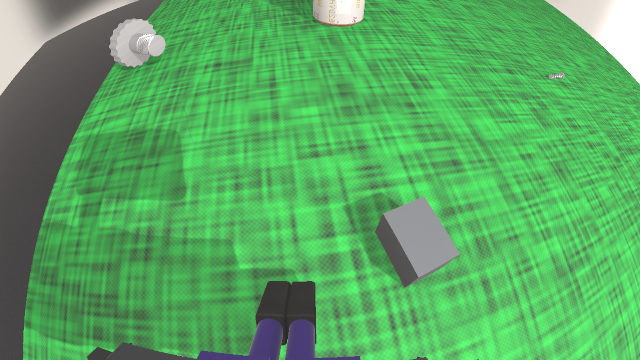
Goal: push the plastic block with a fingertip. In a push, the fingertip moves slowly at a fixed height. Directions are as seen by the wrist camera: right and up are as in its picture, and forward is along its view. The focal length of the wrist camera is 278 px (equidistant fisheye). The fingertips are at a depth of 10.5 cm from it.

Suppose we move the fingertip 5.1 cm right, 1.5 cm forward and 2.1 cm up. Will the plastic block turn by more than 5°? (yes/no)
yes
